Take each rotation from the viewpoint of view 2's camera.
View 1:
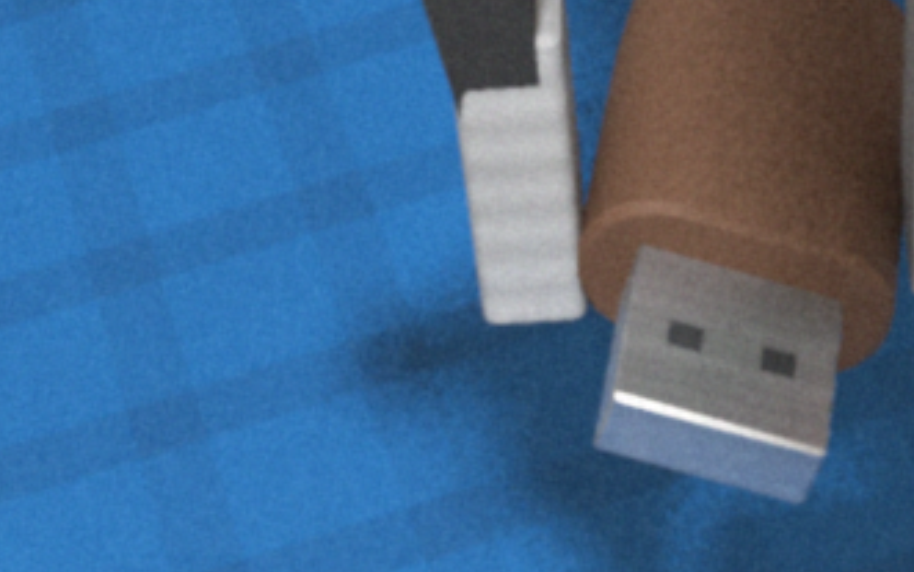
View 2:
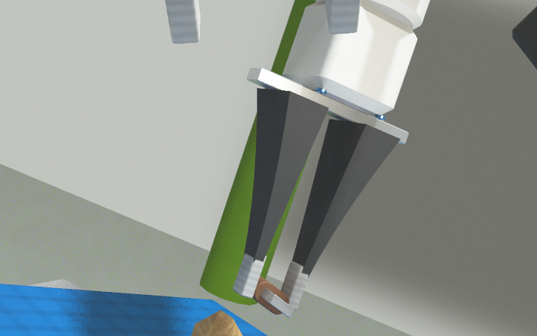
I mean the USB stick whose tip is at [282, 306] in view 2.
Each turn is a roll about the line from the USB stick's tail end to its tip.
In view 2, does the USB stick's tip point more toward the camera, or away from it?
Toward

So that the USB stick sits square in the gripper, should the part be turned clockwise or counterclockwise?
Counterclockwise

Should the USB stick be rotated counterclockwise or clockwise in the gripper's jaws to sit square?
Counterclockwise
